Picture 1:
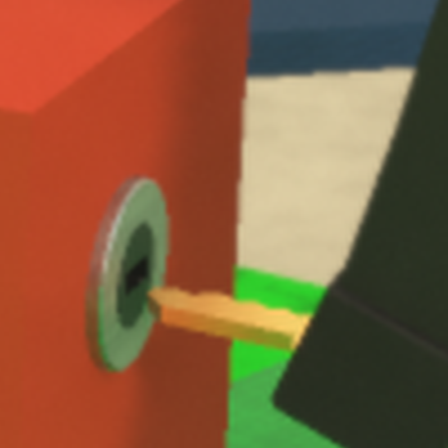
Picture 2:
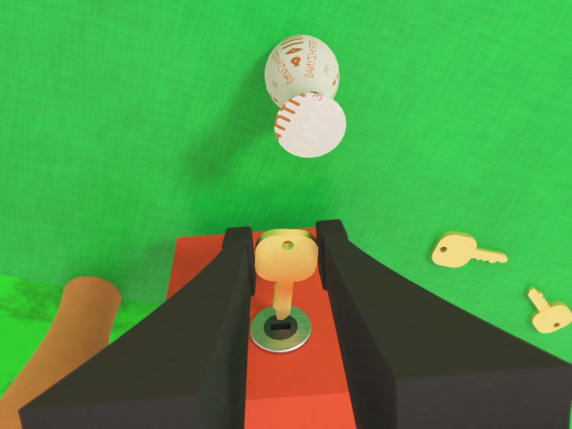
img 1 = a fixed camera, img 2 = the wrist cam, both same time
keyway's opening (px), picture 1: (135, 275)
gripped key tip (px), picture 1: (151, 298)
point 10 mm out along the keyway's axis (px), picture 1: (216, 290)
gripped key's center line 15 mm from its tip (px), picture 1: (266, 324)
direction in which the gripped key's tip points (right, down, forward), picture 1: [-0.86, -0.13, 0.49]
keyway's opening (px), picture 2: (280, 326)
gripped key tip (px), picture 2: (280, 317)
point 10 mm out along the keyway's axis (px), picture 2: (278, 307)
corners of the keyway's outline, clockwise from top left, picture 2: (270, 324), (290, 322), (291, 329), (270, 330)
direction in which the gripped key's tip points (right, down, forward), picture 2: [-0.07, 0.78, 0.62]
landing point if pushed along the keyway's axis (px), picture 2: (280, 321)
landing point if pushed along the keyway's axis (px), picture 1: (134, 295)
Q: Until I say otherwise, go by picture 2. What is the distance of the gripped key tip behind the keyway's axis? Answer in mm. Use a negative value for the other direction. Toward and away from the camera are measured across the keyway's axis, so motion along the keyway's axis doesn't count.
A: 2.5
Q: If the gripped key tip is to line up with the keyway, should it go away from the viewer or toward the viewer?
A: toward
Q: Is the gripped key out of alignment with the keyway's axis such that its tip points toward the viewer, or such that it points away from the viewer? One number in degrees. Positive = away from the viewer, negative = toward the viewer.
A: 1.6
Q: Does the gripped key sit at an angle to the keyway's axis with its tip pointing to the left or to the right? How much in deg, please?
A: left, 7.5 degrees
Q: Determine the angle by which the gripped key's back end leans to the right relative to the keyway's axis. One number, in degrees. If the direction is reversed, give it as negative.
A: 7.5
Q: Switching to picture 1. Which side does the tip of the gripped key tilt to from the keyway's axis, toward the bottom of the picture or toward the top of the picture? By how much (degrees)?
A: up, 1.8 degrees
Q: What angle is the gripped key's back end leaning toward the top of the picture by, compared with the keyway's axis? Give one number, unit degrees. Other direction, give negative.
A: -1.8
